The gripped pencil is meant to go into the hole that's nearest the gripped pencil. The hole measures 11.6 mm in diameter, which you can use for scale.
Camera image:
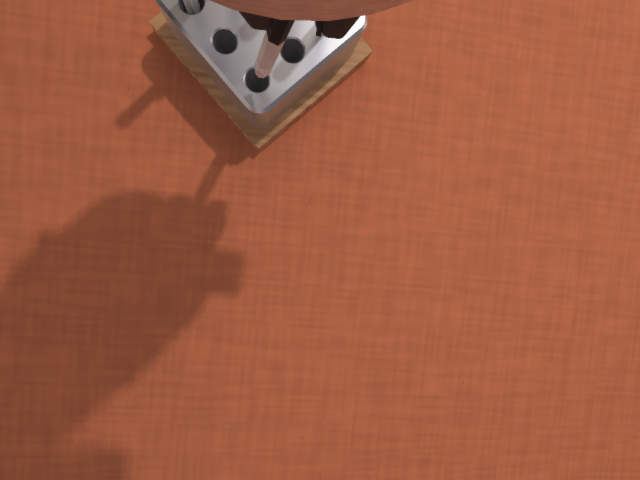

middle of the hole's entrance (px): [257, 79]
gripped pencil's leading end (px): [259, 77]
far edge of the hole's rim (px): [256, 67]
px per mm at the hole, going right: 2.1
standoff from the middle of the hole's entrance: 0.9 cm
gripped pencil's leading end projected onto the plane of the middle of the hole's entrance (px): [259, 84]
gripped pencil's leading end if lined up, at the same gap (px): [256, 71]
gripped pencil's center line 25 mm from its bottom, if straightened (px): [257, 52]

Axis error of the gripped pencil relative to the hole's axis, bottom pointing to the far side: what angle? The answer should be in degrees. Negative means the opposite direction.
1

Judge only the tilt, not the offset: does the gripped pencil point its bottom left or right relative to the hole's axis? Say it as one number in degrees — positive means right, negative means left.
-10

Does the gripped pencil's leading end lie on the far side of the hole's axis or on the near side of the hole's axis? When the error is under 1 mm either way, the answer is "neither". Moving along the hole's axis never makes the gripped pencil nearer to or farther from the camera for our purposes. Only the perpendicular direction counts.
near side

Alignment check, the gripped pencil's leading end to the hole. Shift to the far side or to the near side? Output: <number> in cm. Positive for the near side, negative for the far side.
-0.2
